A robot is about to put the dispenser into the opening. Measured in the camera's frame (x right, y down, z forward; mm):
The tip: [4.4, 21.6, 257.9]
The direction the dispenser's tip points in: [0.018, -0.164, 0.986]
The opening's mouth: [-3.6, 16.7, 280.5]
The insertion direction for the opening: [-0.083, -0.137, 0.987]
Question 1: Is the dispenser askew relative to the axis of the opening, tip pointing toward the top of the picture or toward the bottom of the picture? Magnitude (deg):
up, 2 degrees

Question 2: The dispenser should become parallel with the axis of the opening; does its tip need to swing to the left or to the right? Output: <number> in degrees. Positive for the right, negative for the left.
-6

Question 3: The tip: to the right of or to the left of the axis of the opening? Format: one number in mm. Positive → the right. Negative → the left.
6.1

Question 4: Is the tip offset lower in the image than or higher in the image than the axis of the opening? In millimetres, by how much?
lower, 1.8 mm
